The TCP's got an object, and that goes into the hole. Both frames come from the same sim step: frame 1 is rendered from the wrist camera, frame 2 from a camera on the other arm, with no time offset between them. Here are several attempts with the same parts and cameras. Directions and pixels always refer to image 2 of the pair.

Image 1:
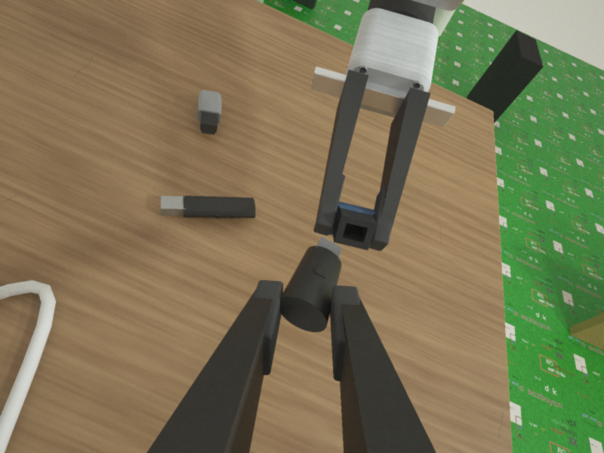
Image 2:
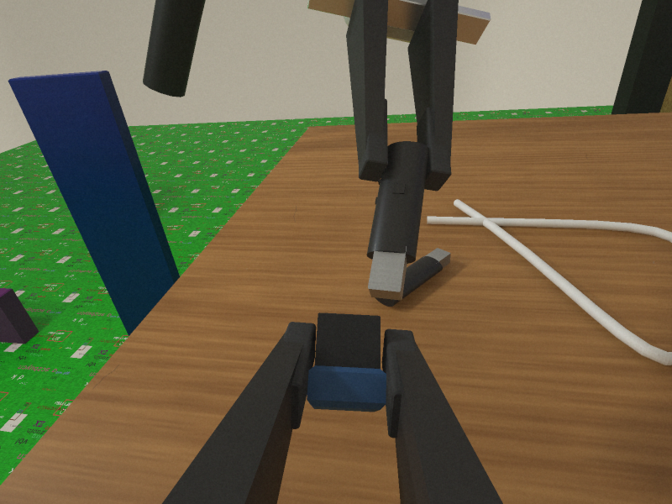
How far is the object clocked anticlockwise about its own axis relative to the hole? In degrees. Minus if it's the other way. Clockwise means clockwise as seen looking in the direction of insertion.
-13.9
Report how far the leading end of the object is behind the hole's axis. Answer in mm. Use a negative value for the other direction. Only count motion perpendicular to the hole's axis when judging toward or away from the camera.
8.7
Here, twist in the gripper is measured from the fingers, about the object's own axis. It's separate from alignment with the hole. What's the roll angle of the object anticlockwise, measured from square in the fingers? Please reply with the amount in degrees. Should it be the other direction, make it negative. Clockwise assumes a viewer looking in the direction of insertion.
-23.9
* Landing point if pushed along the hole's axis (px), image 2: (385, 327)

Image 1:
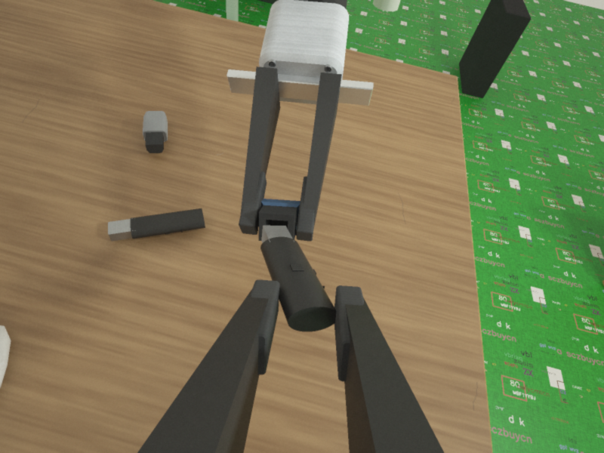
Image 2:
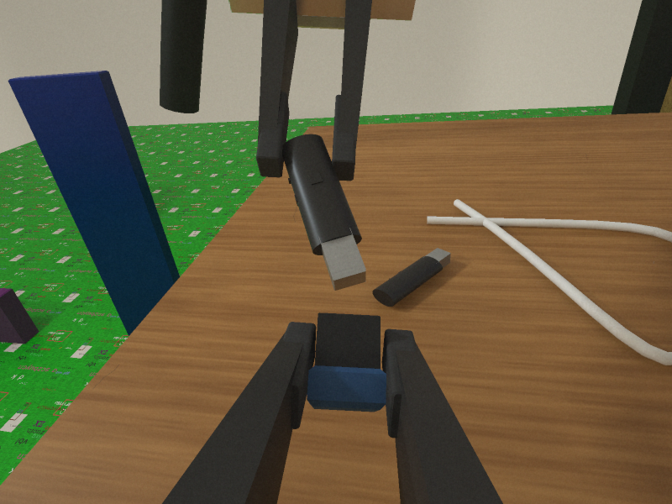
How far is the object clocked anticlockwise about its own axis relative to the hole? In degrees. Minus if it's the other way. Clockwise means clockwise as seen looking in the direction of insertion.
-3.7
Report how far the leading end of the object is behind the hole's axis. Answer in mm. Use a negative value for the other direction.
-1.5
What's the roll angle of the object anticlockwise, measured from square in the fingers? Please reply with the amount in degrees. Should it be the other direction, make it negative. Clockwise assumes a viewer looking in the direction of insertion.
-5.1
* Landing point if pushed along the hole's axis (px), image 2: (349, 319)

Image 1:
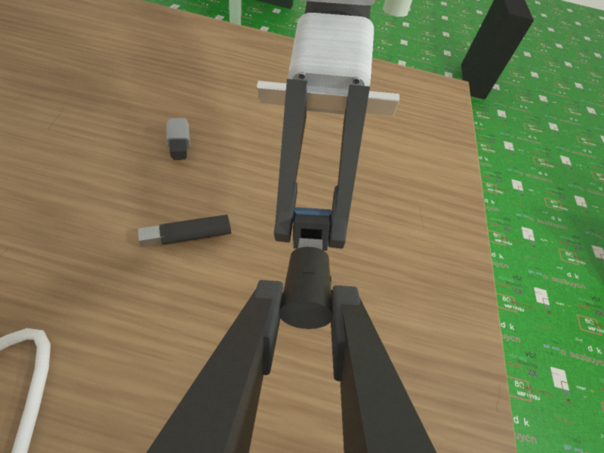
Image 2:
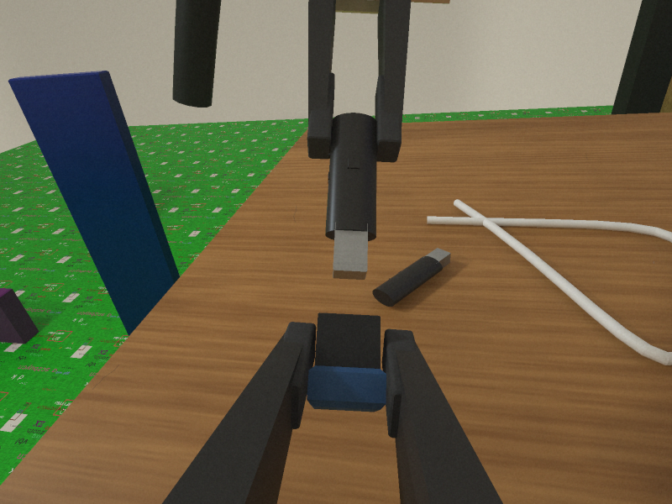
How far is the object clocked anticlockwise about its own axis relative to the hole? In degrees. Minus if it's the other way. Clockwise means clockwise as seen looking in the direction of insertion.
0.0
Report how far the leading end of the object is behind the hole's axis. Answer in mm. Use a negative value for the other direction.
0.0
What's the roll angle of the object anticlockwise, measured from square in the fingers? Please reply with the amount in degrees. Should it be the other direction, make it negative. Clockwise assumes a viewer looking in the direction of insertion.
0.0
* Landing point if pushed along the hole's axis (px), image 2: (348, 320)

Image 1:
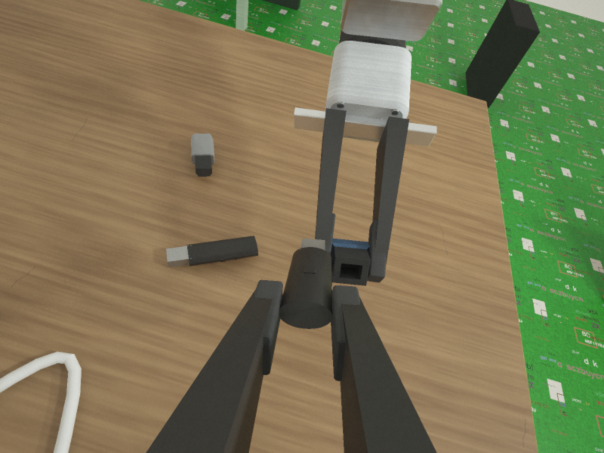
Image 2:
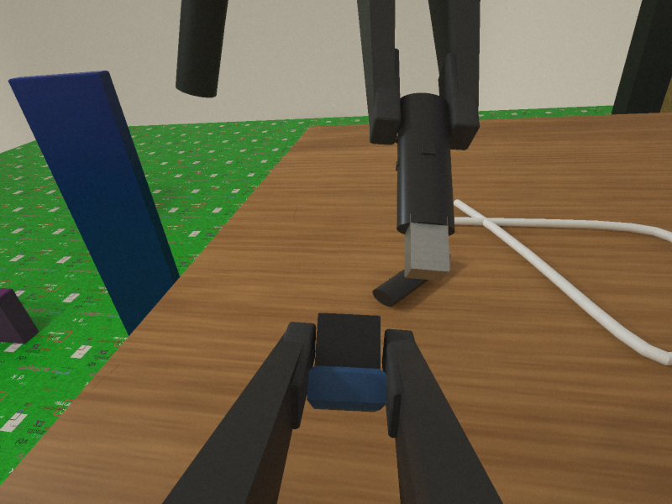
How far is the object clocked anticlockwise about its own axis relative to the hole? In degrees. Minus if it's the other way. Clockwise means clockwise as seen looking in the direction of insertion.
2.0
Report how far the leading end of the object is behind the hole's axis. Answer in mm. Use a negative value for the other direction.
-12.8
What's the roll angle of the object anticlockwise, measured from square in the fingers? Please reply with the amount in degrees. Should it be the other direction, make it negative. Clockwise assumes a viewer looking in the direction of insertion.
0.0
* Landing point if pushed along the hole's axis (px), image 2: (428, 310)
